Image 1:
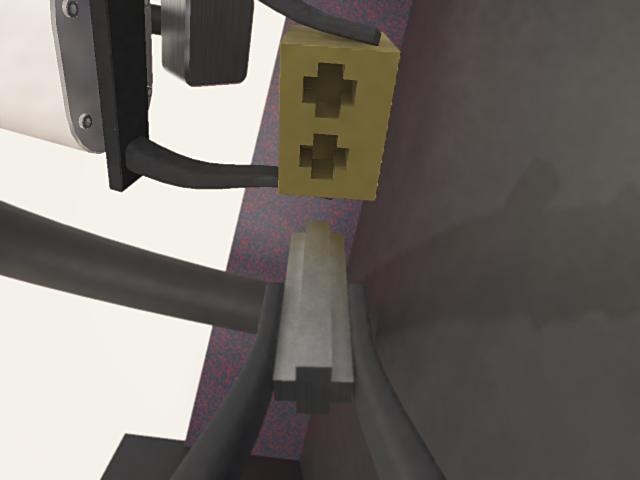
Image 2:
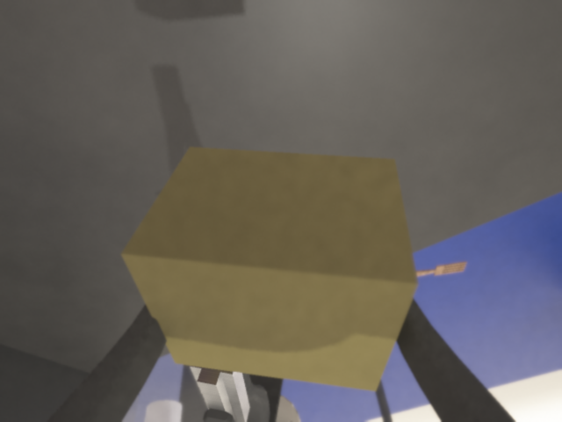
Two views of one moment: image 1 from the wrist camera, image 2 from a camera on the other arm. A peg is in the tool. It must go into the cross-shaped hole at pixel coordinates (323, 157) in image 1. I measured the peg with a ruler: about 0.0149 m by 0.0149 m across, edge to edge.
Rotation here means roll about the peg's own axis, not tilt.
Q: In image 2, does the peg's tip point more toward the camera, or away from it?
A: Toward

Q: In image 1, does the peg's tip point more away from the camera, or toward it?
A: Away
